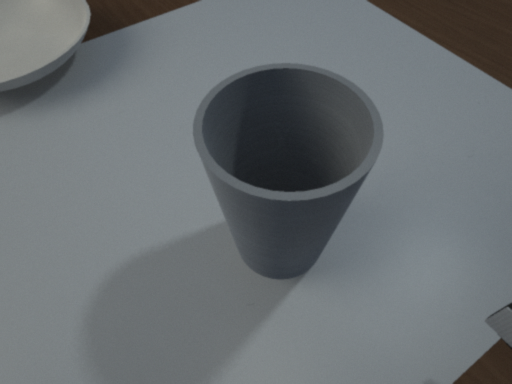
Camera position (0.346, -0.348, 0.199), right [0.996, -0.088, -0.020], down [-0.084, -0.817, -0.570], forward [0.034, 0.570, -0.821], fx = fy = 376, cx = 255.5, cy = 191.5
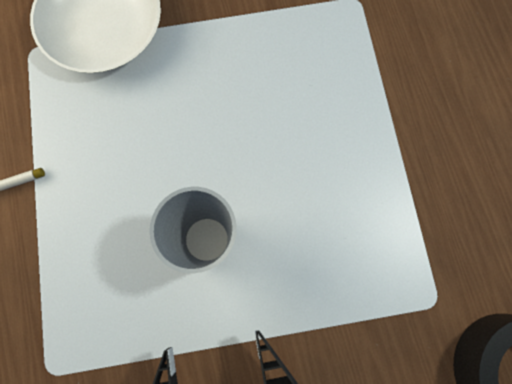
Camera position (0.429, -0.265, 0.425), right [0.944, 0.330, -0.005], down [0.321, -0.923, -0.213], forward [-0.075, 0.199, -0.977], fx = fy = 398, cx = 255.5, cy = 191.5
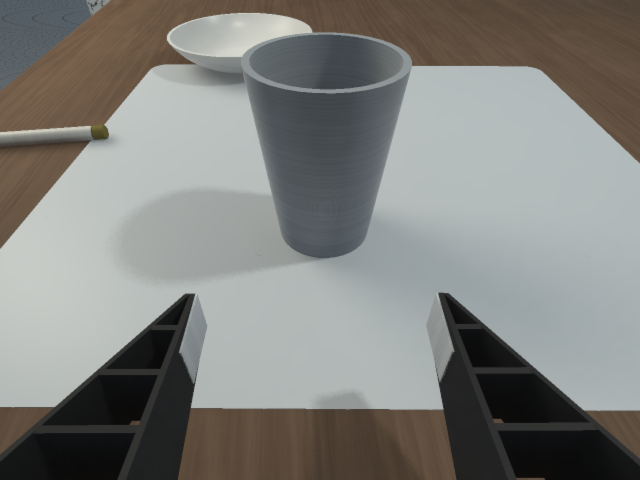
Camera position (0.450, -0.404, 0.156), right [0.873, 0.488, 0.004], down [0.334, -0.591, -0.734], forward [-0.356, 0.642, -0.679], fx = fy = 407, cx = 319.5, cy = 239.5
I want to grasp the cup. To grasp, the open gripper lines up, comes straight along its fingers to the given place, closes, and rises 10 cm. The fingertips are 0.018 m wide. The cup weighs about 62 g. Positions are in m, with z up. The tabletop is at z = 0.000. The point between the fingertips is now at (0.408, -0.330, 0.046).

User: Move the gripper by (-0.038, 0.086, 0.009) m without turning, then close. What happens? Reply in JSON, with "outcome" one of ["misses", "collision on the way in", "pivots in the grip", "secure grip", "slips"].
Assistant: {"outcome": "secure grip"}
